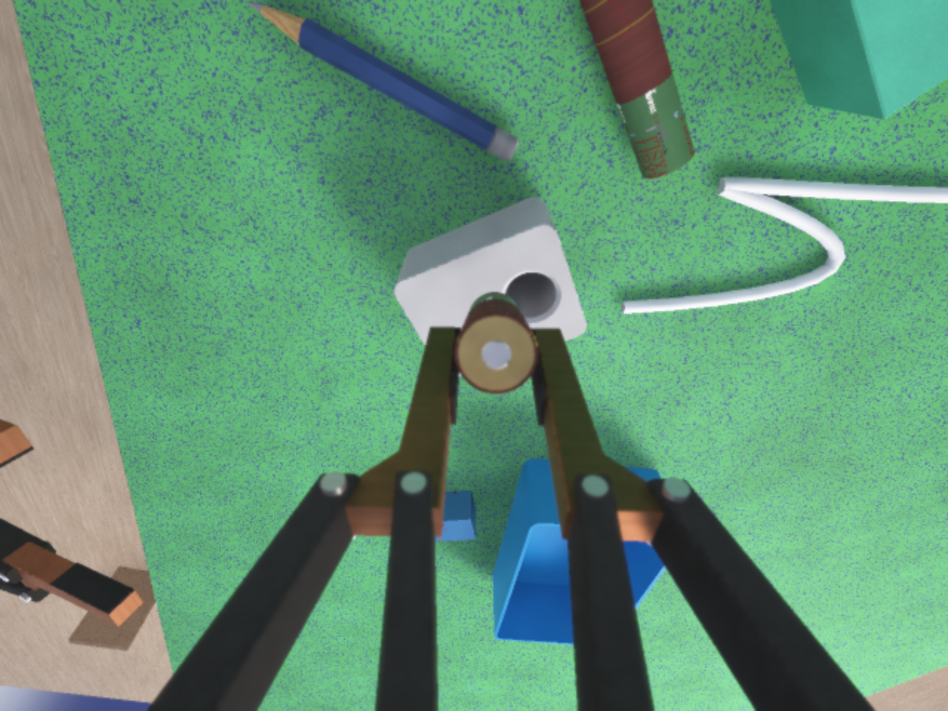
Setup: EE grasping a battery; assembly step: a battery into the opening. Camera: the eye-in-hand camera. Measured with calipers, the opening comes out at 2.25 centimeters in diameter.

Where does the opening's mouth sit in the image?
(531, 297)
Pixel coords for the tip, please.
(494, 317)
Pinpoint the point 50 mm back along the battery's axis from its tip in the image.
(495, 339)
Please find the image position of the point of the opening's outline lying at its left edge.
(505, 301)
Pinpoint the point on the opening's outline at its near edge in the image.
(528, 274)
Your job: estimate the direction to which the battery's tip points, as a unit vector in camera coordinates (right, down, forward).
[0.04, -0.22, 0.97]
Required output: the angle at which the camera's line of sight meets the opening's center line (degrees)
29°
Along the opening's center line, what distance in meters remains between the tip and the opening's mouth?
0.0169 m
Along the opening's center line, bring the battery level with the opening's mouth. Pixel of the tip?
(493, 297)
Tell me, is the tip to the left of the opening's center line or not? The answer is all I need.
Yes
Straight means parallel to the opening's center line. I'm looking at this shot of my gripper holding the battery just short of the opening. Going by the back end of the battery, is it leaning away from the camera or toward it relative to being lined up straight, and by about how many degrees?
Toward the camera, 23°
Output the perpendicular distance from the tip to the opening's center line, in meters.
0.0164 m
